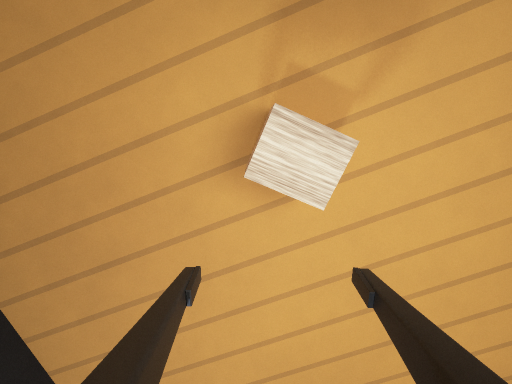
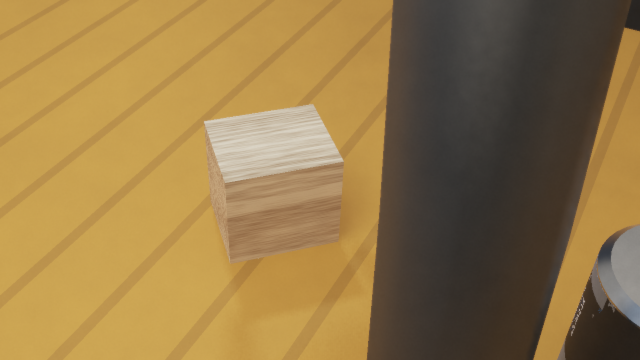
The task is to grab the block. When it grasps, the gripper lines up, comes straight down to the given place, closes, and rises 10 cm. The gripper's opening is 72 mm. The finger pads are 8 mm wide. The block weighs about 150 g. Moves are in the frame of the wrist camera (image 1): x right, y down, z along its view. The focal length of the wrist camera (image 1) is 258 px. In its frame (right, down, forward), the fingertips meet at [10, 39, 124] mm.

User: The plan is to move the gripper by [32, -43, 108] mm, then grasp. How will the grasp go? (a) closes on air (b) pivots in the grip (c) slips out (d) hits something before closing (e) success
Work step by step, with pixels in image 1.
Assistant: Open fingertips: [262, 187] and [343, 187]
Their height above the table: 29 mm
Way in: clear.
The fingers overlap it by 34 mm from their tips.
They meet a corner or a slope.
That's too steep for friction to hold.
Answer: c
